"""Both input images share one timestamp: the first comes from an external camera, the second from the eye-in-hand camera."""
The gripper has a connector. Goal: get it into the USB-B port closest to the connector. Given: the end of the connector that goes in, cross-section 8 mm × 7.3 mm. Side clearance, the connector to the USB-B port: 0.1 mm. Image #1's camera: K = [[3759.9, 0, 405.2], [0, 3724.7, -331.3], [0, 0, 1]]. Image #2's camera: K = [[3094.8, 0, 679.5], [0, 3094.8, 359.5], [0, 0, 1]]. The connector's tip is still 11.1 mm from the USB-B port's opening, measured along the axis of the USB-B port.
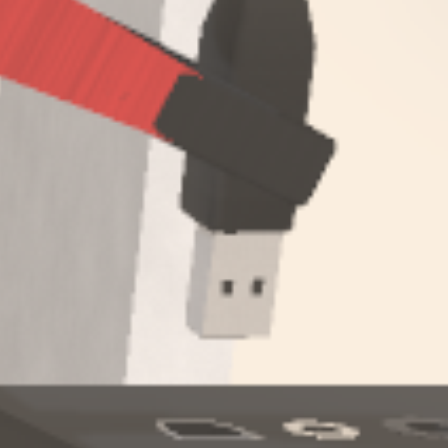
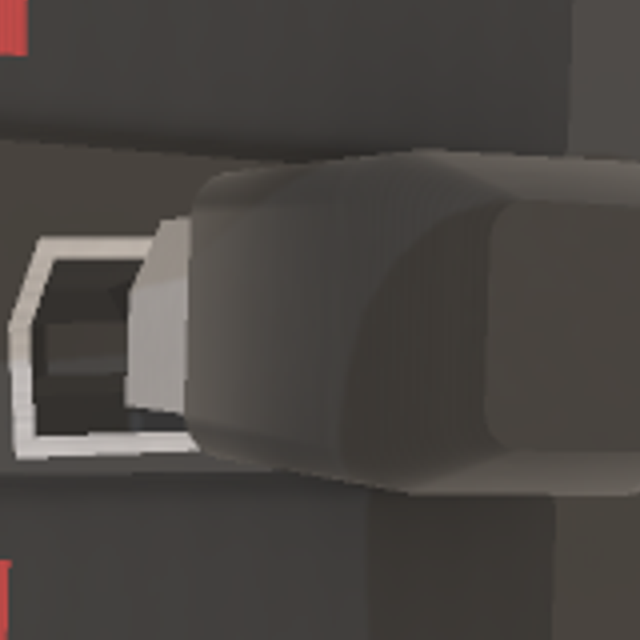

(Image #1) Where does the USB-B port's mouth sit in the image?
(204, 430)

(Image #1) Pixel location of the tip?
(221, 328)

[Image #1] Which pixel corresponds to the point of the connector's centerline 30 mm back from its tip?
(255, 57)

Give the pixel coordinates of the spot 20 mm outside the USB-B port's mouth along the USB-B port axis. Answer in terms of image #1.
(223, 246)

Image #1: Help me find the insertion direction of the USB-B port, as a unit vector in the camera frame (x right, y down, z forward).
[-0.10, 0.99, -0.02]

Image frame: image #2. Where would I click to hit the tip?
(226, 315)

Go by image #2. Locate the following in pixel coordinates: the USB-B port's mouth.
(125, 345)

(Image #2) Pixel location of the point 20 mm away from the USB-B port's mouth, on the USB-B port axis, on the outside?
(278, 291)

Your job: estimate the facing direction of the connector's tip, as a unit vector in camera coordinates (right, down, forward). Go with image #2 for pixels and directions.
[-0.41, -0.02, 0.91]

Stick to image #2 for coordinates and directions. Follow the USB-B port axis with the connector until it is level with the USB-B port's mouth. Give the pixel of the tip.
(146, 343)

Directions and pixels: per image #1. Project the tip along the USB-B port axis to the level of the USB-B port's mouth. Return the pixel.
(211, 430)

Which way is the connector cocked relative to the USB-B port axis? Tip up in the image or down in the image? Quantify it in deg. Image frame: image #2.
Up, 6°

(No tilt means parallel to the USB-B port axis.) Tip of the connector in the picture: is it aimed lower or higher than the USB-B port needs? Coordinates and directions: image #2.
higher

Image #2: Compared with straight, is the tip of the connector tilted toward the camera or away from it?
The tip is tilted 4° away from the camera.

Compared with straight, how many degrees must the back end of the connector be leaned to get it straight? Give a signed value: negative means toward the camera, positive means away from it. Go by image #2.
+4°

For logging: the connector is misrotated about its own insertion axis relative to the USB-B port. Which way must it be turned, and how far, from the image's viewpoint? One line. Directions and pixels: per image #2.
counterclockwise 3 degrees

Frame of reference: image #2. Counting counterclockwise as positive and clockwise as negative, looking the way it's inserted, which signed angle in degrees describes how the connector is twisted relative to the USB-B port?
-3°

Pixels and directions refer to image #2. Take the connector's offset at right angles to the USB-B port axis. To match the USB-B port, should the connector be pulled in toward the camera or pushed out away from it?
Pulled in

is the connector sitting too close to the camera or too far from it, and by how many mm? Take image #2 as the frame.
too far from the camera, 0.9 mm

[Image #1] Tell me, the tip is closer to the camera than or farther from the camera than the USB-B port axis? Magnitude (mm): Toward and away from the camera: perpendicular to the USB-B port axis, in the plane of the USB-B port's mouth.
Farther, 0.5 mm

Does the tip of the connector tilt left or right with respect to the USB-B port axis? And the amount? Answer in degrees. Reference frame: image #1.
Left, 1°
